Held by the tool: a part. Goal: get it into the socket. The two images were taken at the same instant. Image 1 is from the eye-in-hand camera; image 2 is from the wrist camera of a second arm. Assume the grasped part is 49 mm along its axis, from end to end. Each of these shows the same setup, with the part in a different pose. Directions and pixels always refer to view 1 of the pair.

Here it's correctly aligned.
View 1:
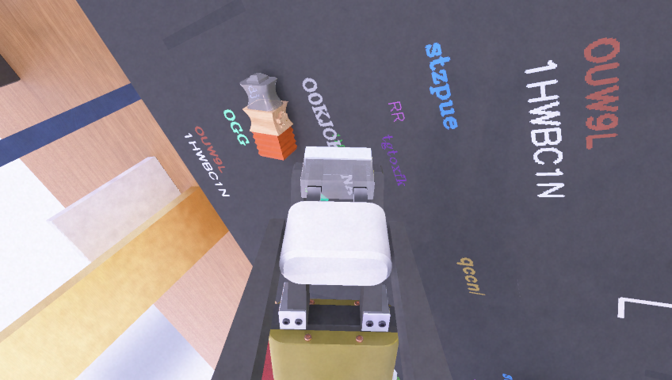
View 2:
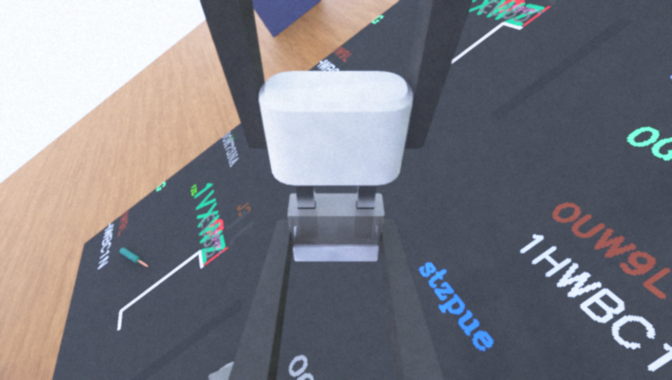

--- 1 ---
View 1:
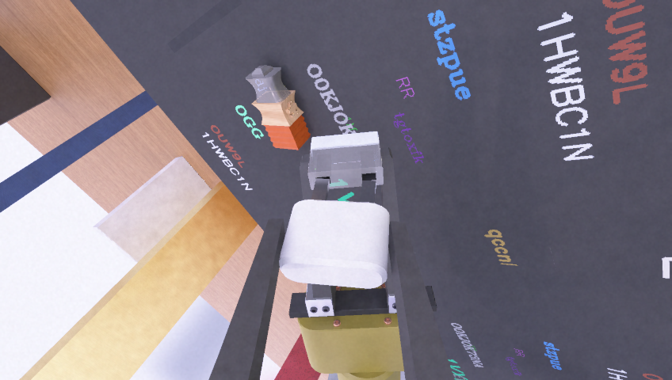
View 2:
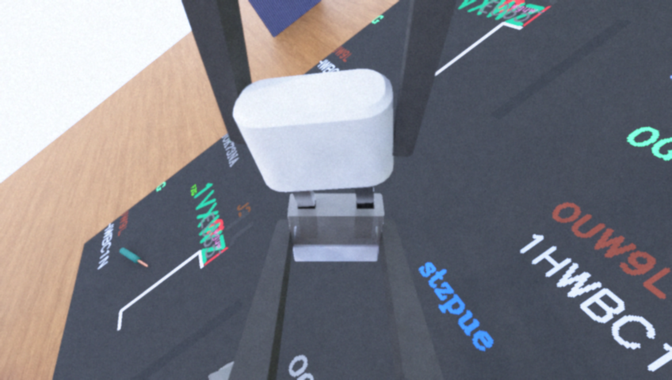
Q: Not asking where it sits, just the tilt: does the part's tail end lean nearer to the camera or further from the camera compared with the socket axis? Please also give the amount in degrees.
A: 7.3° further
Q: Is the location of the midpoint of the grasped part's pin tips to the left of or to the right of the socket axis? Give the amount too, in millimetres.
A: 0.0 mm

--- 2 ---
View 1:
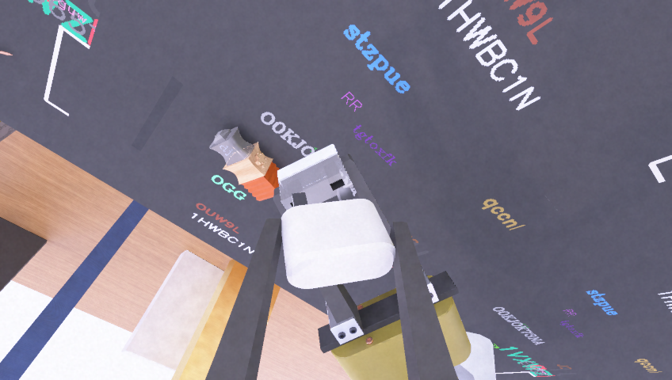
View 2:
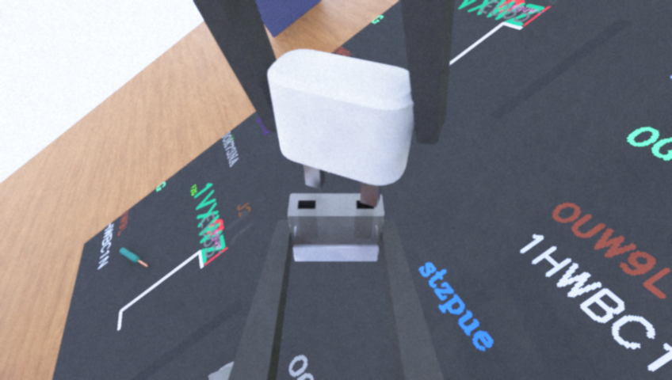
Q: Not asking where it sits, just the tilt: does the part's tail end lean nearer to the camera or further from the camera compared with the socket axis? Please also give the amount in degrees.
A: 2.3° further
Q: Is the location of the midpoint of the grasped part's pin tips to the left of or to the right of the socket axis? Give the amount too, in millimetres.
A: 1.8 mm right

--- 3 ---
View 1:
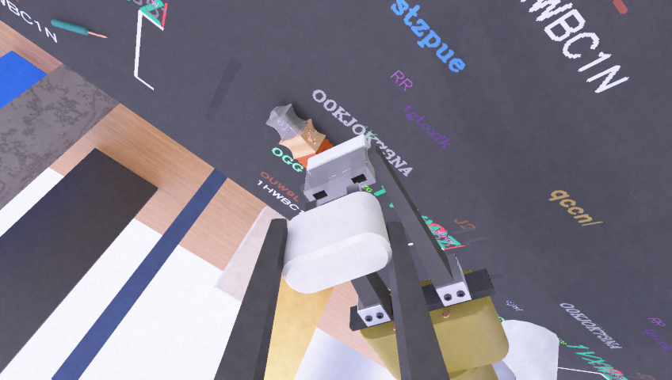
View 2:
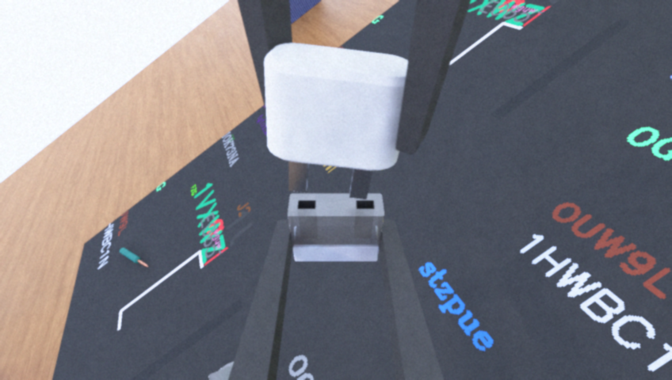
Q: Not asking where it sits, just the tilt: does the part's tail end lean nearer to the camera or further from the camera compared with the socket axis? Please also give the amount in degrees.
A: 7.0° nearer
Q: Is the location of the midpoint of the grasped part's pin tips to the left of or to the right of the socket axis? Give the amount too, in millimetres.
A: 3.0 mm left

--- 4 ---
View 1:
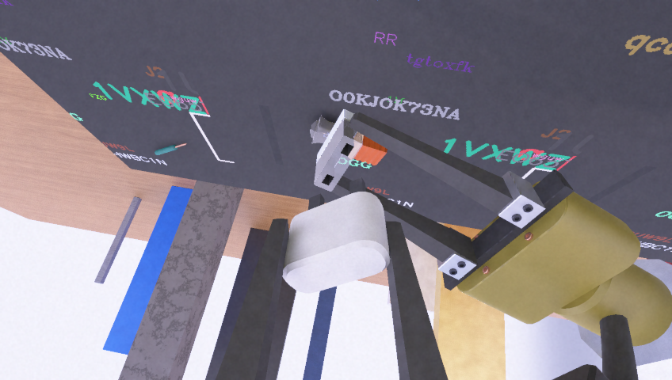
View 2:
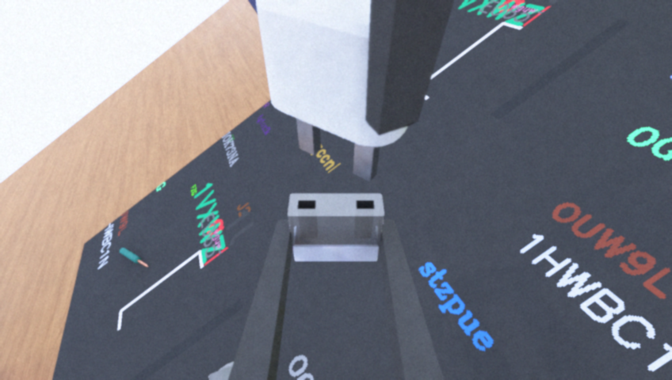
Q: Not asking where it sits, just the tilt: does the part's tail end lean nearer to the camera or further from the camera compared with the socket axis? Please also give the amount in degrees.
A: 0.0°
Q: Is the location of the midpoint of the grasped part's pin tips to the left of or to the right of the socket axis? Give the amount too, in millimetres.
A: 0.2 mm right
